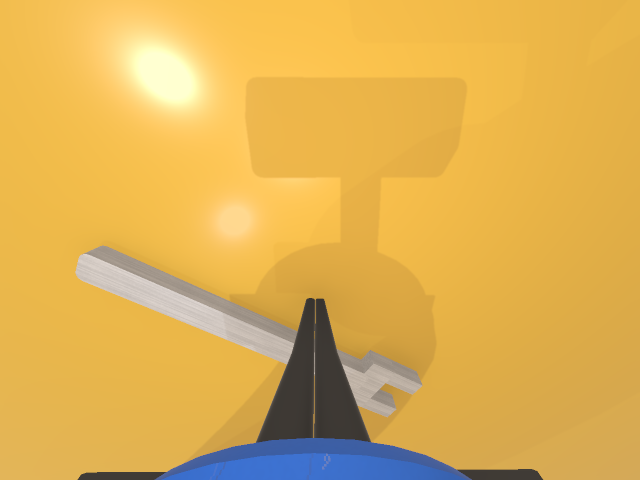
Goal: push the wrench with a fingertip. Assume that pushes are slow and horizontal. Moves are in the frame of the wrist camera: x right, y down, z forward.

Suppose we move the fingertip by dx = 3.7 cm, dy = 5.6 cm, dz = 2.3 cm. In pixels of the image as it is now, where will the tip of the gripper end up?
[378, 390]

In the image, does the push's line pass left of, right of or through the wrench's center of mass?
Right of it

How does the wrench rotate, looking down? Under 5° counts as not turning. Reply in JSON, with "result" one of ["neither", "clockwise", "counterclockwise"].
{"result": "clockwise"}

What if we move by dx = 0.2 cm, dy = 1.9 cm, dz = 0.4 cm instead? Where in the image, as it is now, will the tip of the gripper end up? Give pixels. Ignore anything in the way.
[319, 342]
